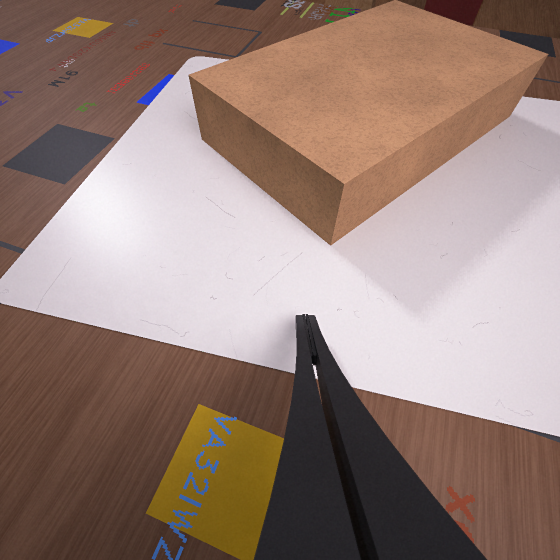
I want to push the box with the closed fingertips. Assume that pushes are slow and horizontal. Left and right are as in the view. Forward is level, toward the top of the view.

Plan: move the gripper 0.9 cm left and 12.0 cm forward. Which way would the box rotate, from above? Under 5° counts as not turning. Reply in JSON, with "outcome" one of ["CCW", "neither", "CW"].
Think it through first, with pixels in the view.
The push goes from (304, 318) to (283, 157).
In the view, it goes mostly up.
The center of mass is at (369, 98). Projected to the push's height, it's at (365, 116).
The push's line passes left of the center of mass.
Pushing up, left of the center of mass, turns it clockwise.
Answer: {"outcome": "CW"}
